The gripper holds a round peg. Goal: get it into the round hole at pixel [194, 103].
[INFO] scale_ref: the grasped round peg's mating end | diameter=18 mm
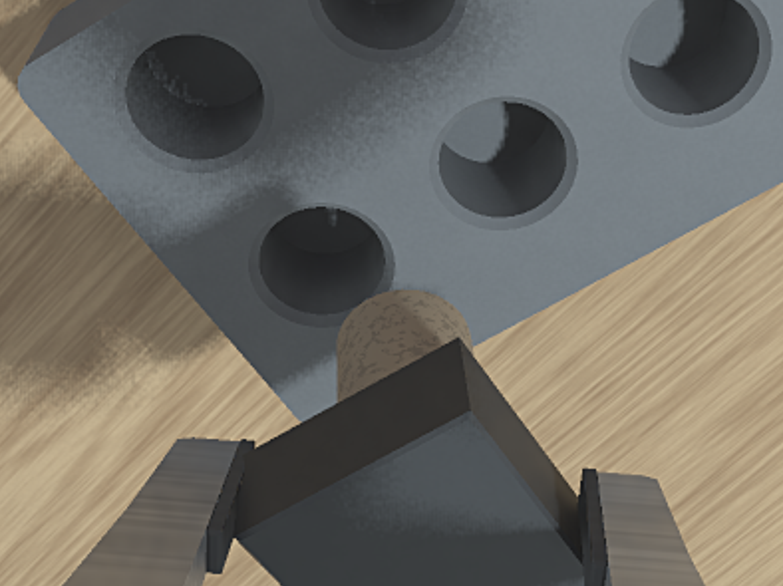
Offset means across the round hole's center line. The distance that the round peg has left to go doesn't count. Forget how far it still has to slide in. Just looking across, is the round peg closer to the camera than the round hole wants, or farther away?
farther away
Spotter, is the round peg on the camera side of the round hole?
No
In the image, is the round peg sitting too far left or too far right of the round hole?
Right
